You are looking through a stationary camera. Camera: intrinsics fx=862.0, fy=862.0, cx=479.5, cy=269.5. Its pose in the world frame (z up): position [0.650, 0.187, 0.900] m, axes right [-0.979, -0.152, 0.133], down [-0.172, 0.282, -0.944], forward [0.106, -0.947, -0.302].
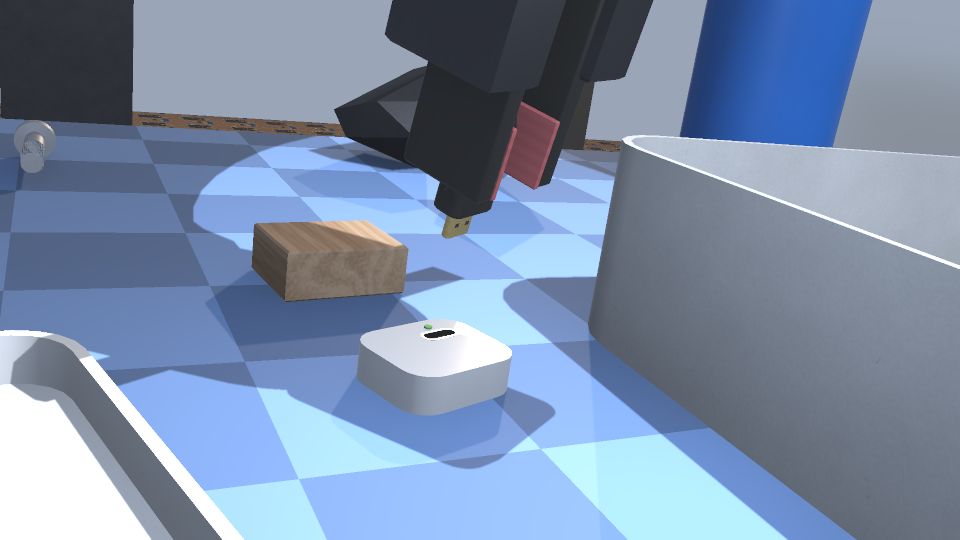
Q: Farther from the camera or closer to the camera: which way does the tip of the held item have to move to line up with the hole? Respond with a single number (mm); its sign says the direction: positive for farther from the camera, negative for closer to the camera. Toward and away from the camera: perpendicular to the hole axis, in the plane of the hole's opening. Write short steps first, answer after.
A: Tip at [454, 234], hole at [439, 334]
Gap along the axis ≈ 25.2 mm
Pushed straight in, it lands at [441, 333]
Its miss has a component of 0.8 px farther from the camera
Scale that way ≈ 1.56 px/mm
Offset = 0.8 / 1.56 = 0.5 mm
Answer: -0.5
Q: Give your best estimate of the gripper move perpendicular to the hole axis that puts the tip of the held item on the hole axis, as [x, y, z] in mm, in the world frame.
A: [0.3, 0.6, 0.0]
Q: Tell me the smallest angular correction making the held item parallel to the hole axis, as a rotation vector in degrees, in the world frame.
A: [9, 10, 0]
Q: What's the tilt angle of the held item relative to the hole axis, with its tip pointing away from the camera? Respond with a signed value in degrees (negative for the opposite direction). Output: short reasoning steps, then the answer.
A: Tip at [454, 234]
10 mm back along its center line: [465, 196]
If it were straight, that would be at [459, 192]
The difference has a component of 1.8 px closer to the camera
At about 0.97 px/mm, that's 1.8 / 0.97 = 1.9 mm
Its top leans asin(1.9 / 10) = 11° that way, so its tip points farther from the camera
Answer: 11
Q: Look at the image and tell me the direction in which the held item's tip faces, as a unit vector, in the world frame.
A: [0.17, -0.16, -0.97]
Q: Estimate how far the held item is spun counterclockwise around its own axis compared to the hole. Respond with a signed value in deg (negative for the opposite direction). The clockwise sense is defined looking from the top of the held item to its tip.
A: 10
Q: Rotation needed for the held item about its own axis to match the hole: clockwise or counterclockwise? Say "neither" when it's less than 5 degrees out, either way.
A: Clockwise
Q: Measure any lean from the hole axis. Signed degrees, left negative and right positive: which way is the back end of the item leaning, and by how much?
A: +8°
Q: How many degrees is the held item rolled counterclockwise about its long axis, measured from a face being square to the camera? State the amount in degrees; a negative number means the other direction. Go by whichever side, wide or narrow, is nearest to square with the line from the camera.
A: -33
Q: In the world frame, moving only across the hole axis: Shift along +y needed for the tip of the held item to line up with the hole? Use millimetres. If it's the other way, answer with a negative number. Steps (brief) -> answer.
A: Move right ≈ -0.4 mm, along [-0.99, -0.15, 0.00]
Move farther from the camera ≈ -0.5 mm, along [0.15, -0.99, 0.00]
y: -0.4 × -0.15 + -0.5 × -0.99 = 0.6 mm
Answer: 0.6
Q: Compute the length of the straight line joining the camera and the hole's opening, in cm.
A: 20.9 cm
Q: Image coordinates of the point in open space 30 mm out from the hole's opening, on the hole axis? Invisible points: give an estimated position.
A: [455, 214]
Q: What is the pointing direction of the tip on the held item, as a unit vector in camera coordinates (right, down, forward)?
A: [-0.27, 0.84, 0.46]
